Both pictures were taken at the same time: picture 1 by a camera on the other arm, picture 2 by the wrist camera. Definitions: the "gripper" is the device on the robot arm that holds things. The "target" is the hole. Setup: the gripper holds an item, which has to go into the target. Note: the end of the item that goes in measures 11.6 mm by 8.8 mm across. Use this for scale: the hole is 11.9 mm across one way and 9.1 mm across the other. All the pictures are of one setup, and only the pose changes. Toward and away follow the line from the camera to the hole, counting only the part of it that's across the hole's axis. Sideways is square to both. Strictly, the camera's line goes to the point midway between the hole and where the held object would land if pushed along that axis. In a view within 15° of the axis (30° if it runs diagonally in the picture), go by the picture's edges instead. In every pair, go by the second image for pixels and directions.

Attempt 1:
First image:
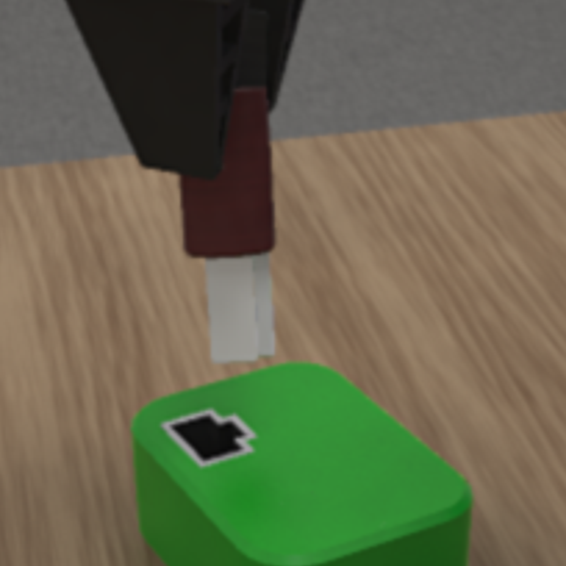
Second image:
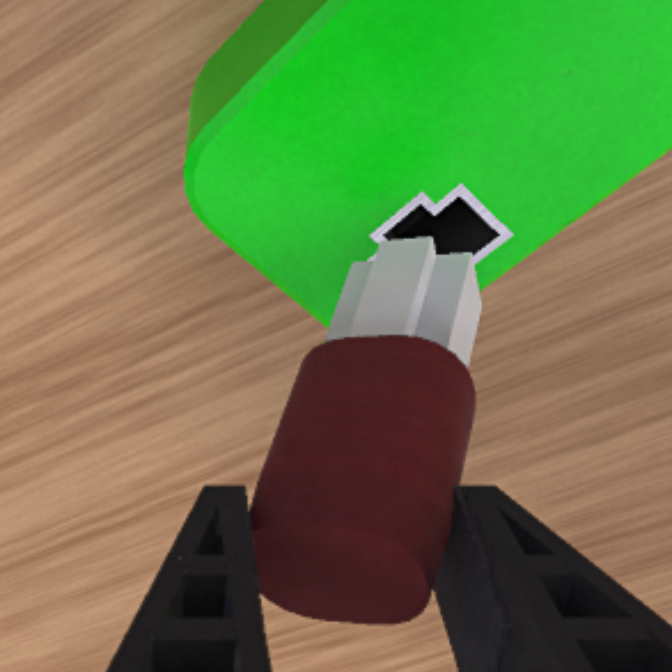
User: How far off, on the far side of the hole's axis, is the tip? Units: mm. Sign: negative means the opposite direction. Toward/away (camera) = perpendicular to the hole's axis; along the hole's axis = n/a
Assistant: -4.8
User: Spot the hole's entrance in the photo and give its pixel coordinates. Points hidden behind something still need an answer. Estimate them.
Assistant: [435, 250]
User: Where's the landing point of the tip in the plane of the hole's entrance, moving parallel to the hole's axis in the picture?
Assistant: [403, 219]
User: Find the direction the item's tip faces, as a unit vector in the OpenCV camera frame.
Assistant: [0.35, -0.72, 0.60]

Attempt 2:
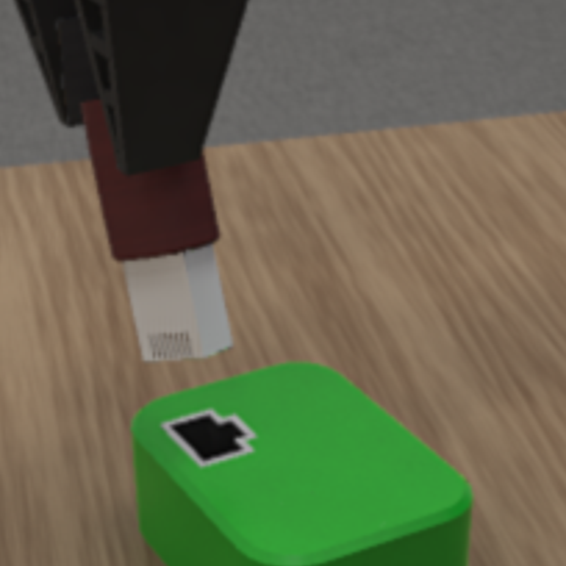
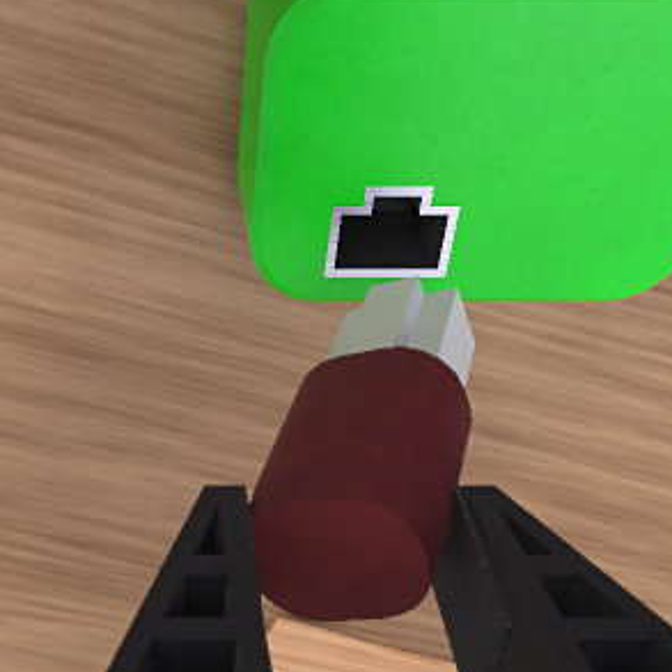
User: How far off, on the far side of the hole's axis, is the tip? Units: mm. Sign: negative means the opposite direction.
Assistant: 1.7
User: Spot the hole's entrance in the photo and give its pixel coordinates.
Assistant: [390, 242]
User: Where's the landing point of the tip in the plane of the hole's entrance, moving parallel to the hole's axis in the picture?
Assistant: [384, 258]
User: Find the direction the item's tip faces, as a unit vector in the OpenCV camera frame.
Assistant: [0.36, -0.58, 0.73]

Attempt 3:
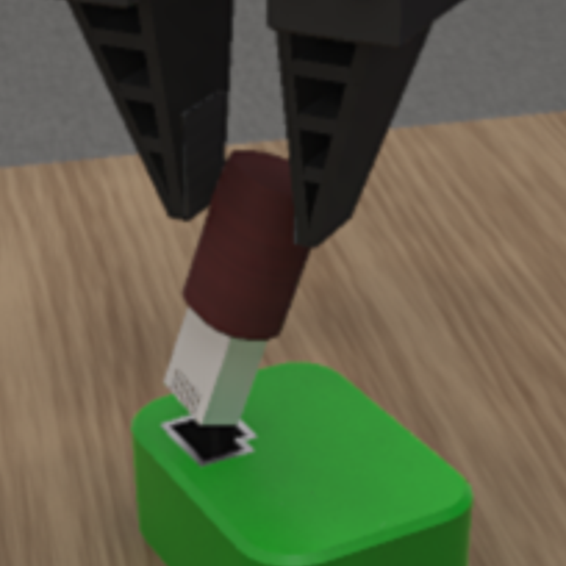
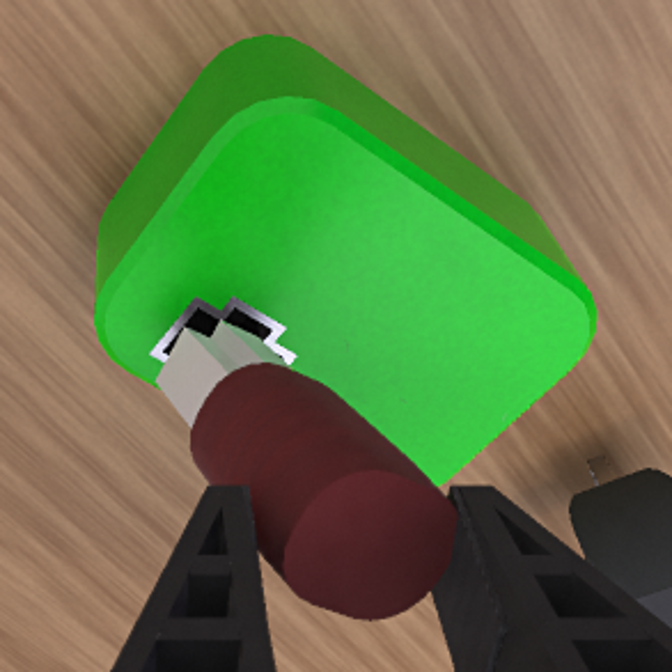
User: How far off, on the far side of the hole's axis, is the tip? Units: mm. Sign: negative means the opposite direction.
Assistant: -1.1
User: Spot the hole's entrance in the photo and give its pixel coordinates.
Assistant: [223, 354]
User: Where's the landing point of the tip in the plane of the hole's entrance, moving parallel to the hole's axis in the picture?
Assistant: [211, 347]
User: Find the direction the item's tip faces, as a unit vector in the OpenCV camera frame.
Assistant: [-0.27, -0.43, 0.86]

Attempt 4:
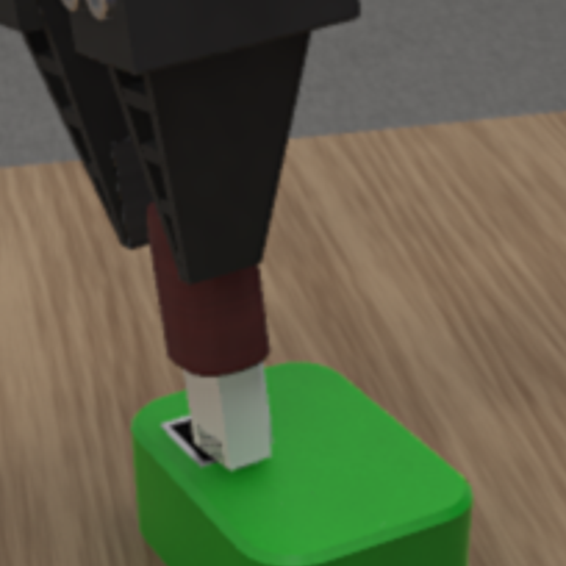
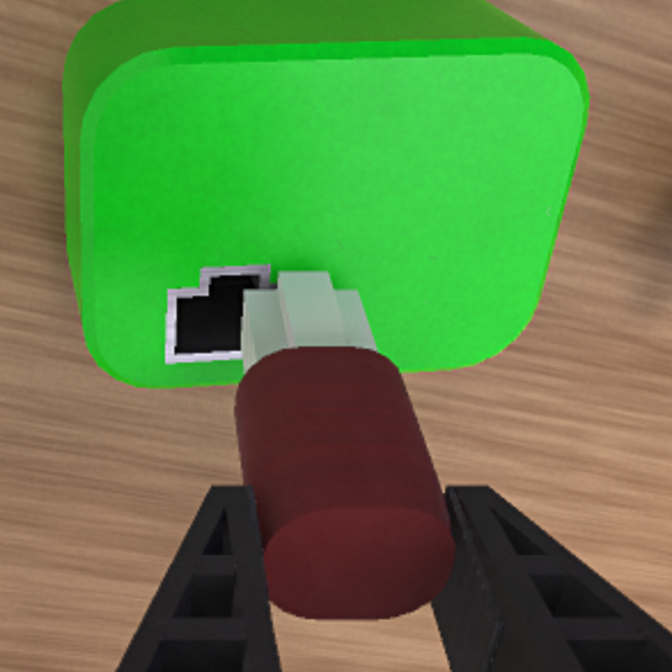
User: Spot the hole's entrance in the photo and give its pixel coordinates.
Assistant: [231, 323]
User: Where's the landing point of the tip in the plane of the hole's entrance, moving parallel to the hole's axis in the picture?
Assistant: [295, 311]
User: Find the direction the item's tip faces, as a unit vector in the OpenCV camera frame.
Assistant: [0.00, -0.62, 0.78]

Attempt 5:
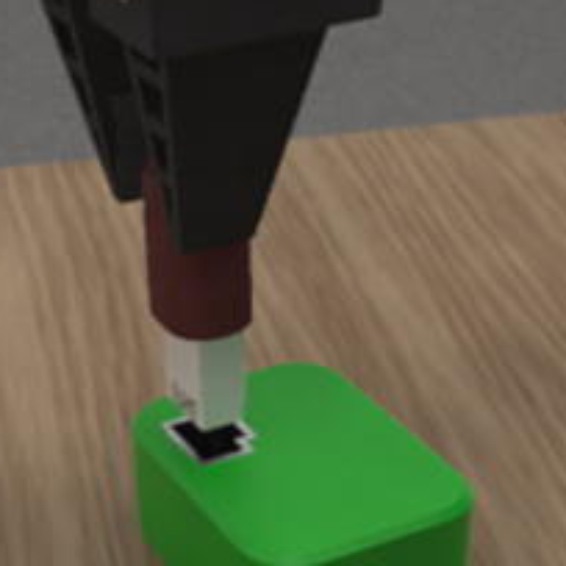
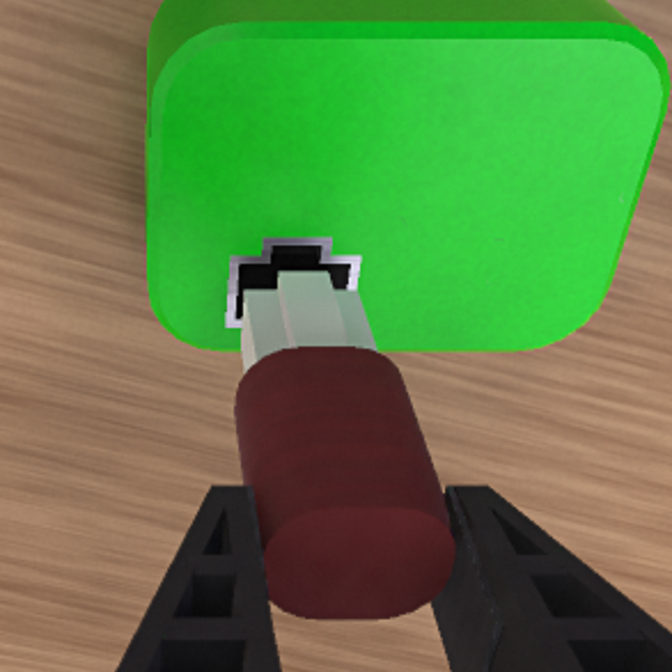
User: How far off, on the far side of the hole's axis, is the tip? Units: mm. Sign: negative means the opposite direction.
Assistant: 0.0
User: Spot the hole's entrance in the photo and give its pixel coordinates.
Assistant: [291, 292]
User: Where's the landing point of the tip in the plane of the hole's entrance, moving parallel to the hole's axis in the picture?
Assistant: [291, 292]
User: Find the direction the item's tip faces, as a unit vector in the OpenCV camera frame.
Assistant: [0.00, -0.62, 0.78]

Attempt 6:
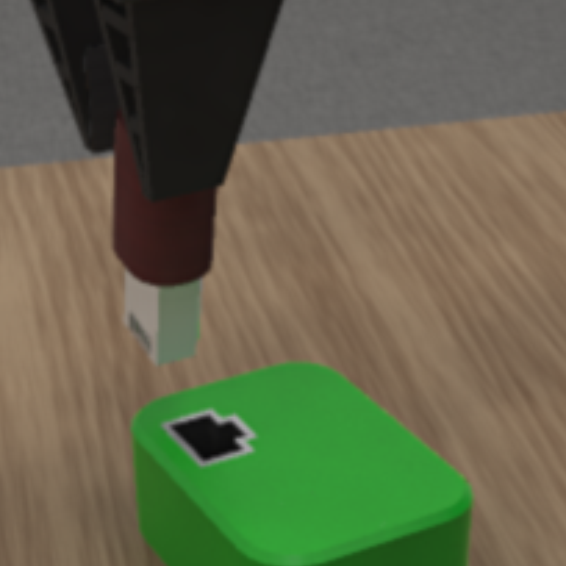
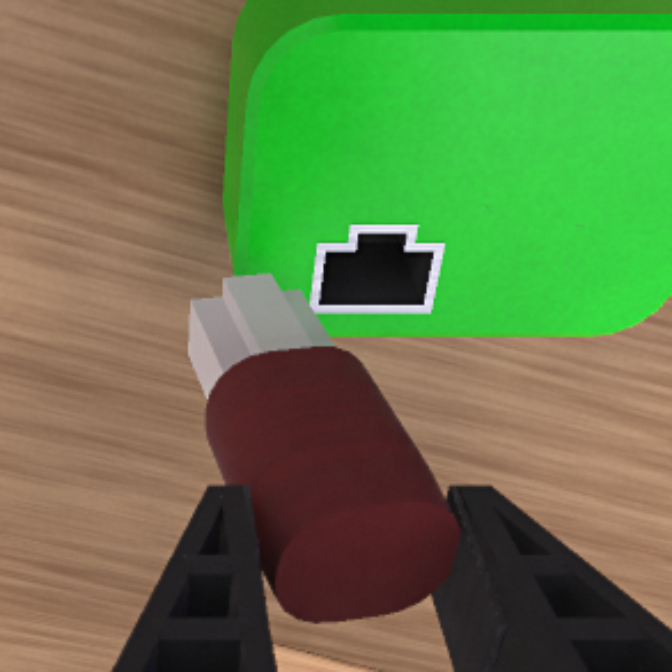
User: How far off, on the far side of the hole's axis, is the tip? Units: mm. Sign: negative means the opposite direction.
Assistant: -5.1
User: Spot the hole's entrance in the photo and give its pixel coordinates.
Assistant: [375, 278]
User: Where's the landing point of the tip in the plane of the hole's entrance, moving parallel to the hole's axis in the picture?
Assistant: [235, 277]
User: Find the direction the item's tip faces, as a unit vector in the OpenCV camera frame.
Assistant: [-0.18, -0.61, 0.78]
